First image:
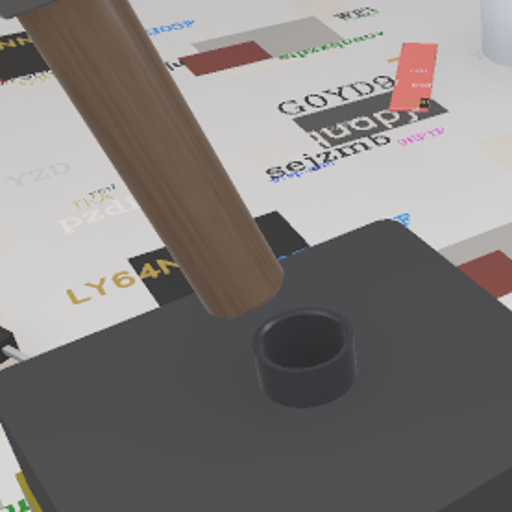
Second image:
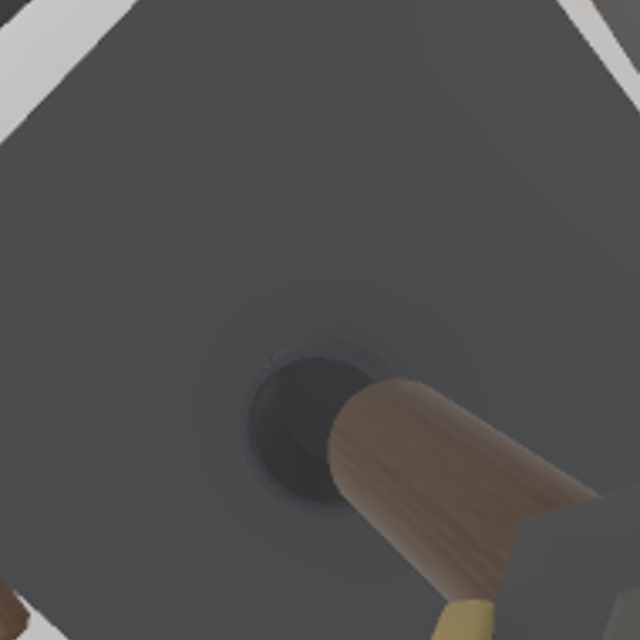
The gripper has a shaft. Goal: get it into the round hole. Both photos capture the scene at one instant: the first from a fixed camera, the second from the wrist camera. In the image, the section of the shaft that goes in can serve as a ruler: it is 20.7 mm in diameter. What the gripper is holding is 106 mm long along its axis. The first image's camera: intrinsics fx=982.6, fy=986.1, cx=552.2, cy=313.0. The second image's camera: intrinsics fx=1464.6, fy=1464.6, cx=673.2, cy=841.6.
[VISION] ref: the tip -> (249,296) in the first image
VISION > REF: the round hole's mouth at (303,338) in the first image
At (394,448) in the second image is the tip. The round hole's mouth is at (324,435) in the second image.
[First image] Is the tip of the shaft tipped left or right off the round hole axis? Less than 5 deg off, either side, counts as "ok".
right

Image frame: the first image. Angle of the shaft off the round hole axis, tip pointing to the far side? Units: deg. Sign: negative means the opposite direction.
-8

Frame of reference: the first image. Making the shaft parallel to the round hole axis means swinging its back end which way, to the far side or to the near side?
near side
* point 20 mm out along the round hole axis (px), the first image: (293,276)
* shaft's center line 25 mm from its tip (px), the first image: (198,213)
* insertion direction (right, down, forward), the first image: [-0.04, 0.78, 0.63]
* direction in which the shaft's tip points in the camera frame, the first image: [0.29, 0.76, 0.58]
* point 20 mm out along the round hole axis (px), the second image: (309,462)
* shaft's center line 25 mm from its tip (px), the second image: (446,490)
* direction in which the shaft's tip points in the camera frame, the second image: [-0.43, -0.44, 0.79]
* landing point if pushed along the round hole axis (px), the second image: (400,430)
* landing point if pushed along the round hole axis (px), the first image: (257,338)

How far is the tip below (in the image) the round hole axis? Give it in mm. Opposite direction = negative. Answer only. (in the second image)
-0.5

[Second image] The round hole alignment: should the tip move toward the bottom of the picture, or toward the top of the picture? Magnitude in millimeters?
0.5 mm down
